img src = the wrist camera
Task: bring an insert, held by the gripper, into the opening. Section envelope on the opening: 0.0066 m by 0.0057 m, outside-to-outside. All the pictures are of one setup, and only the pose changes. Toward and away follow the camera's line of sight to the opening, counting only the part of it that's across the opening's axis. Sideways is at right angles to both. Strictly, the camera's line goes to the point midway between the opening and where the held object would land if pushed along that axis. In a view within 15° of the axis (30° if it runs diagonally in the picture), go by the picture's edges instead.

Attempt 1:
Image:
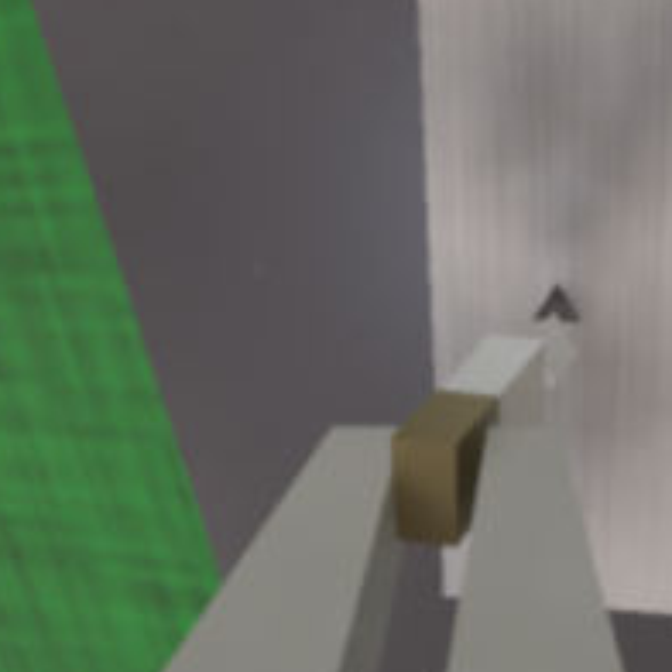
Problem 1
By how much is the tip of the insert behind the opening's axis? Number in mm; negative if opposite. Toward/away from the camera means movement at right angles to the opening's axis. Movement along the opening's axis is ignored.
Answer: 1.5
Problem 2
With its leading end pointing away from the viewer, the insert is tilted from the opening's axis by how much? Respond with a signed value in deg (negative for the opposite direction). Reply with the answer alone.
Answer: 5
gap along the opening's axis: 4.9 mm

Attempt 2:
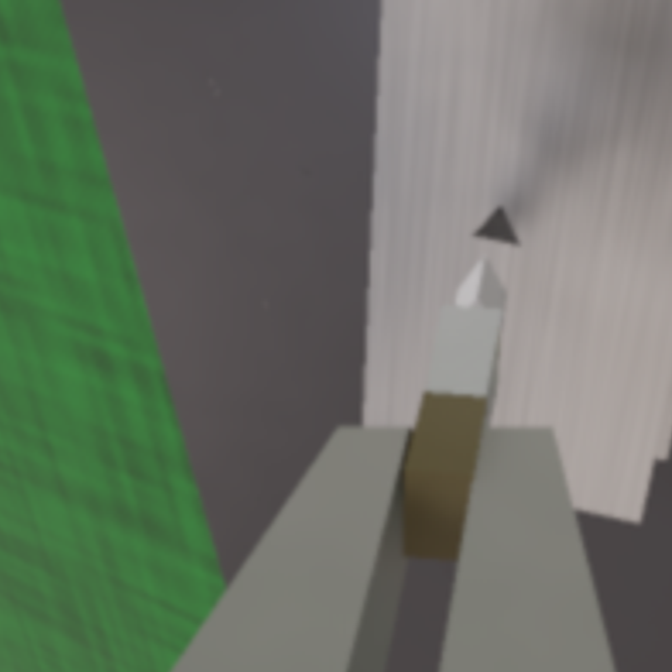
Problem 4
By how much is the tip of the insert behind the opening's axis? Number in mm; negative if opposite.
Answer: 2.3
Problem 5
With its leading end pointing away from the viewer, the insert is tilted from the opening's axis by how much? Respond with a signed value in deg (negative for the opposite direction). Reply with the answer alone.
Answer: 9
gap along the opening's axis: 7.2 mm

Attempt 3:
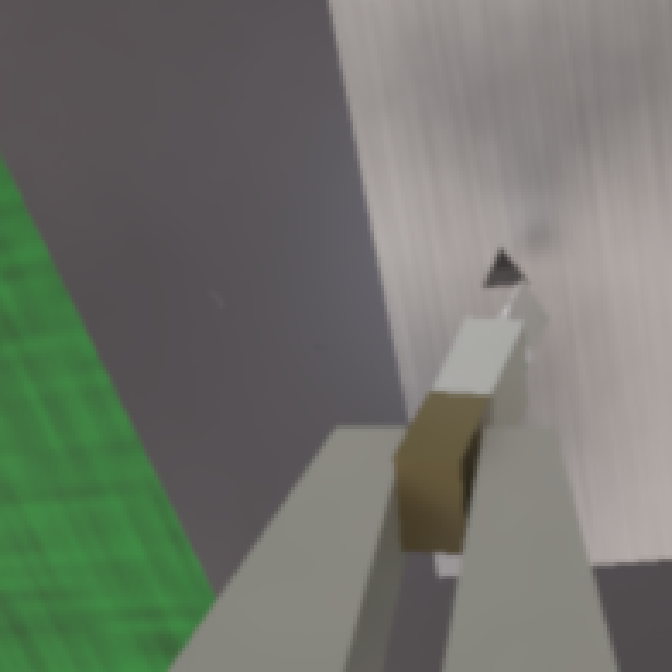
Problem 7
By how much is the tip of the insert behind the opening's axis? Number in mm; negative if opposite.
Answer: -1.3
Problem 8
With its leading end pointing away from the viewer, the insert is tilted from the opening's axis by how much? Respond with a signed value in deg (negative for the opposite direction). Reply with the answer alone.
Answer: -2
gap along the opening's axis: 10.7 mm

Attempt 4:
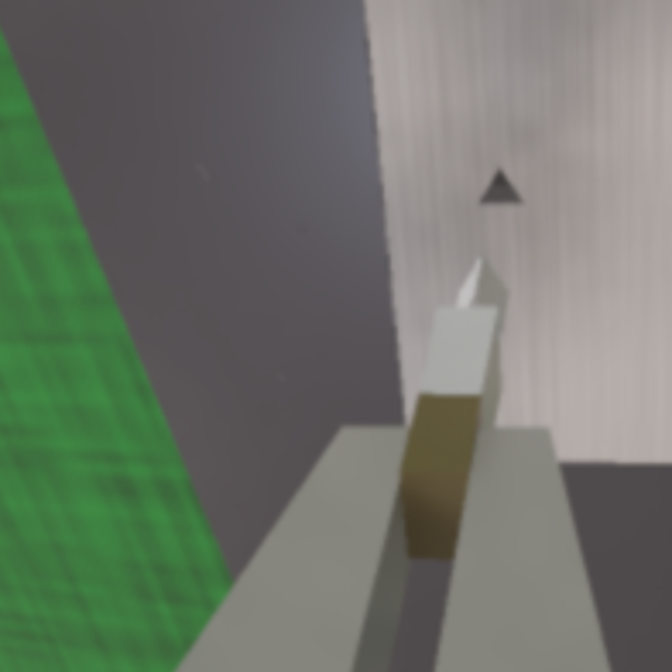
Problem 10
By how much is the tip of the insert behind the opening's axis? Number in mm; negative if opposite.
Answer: 0.0
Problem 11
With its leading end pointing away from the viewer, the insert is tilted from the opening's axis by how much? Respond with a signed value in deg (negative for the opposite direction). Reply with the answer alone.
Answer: 0
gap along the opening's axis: 24.0 mm
